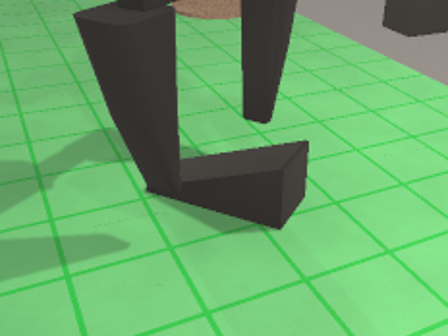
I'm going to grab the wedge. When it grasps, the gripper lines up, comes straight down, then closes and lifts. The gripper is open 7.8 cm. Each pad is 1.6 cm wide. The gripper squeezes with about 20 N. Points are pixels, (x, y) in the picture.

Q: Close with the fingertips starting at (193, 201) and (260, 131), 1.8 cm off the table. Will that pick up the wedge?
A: Yes.
